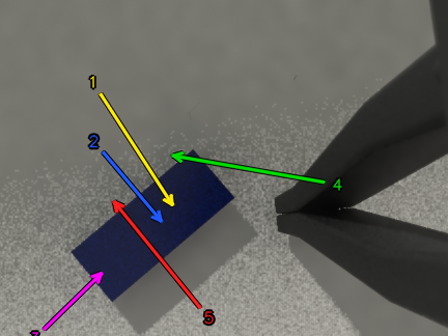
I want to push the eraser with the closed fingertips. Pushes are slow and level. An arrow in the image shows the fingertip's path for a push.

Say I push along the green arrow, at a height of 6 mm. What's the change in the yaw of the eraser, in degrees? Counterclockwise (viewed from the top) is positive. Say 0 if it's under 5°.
29
